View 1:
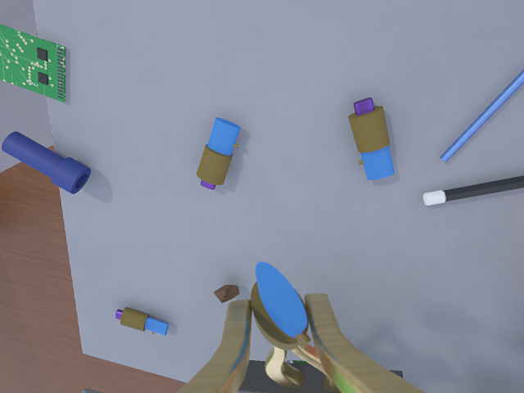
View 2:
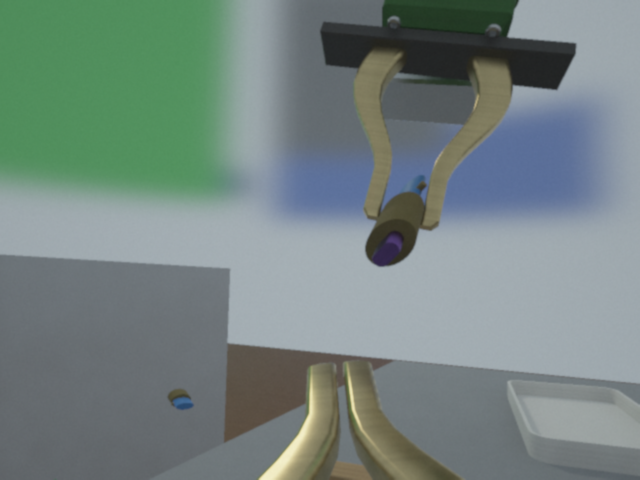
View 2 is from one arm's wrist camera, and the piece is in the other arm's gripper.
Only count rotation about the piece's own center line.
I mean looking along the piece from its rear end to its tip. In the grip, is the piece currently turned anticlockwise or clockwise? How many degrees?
Anticlockwise, 30°
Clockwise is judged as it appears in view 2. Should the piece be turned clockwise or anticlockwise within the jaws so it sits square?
Anticlockwise
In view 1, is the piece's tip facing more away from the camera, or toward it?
Away
